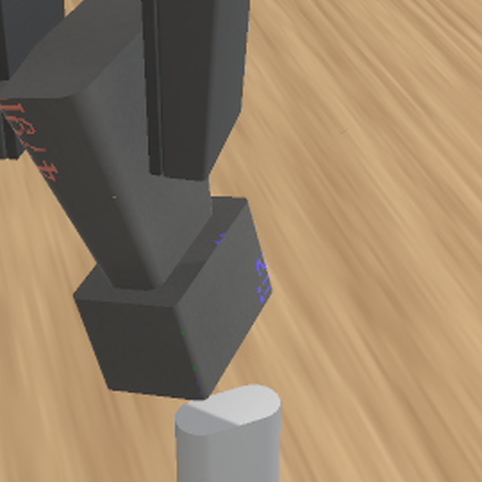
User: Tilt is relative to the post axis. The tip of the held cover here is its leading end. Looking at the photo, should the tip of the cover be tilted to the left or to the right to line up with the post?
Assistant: To the left.
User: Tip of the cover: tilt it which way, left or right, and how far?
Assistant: 13° to the left
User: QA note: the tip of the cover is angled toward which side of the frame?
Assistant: Right
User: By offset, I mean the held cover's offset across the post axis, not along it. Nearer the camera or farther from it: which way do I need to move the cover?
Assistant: Farther from it.
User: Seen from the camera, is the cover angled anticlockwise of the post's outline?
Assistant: Yes
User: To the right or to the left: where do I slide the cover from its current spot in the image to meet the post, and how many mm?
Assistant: To the right, 4.6 mm
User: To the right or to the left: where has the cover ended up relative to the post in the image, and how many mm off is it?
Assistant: To the left, 4.6 mm
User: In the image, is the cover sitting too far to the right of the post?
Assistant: No
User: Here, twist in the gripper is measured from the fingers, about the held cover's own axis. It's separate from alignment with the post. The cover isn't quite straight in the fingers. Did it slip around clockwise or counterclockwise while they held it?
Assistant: It slipped around clockwise, 11 degrees.
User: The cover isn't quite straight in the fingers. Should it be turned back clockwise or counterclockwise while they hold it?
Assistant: It should be turned back counterclockwise, 11 degrees.
